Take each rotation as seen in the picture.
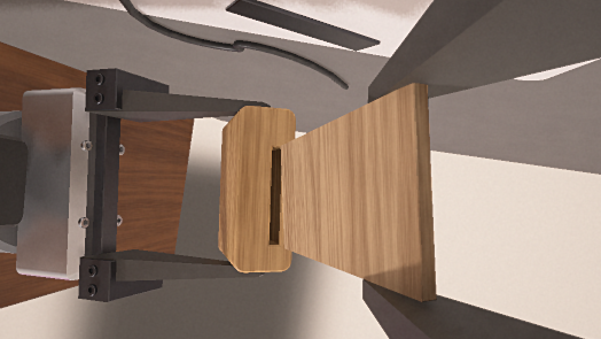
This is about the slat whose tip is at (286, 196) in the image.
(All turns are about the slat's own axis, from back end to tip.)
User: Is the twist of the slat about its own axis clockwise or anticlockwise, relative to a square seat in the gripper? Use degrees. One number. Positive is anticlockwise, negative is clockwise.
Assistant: 4
